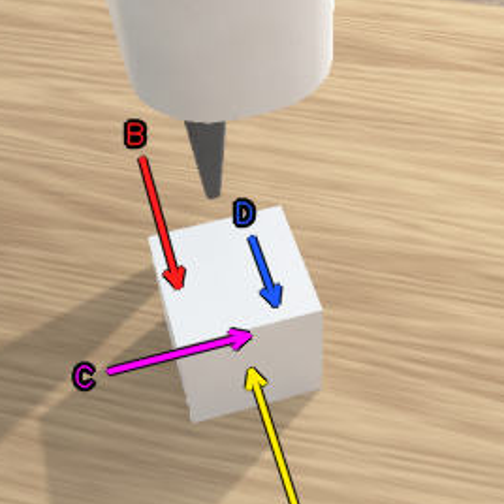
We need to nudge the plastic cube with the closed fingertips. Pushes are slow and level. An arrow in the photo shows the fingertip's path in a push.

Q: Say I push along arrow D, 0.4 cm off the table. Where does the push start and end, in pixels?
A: From (252, 238) to (275, 303)

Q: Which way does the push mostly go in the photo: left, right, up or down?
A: down

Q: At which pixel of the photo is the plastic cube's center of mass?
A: (236, 314)

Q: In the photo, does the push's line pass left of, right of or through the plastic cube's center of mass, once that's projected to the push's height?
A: Right of it

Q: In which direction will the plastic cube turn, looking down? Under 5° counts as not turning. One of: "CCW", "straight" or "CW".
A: CW
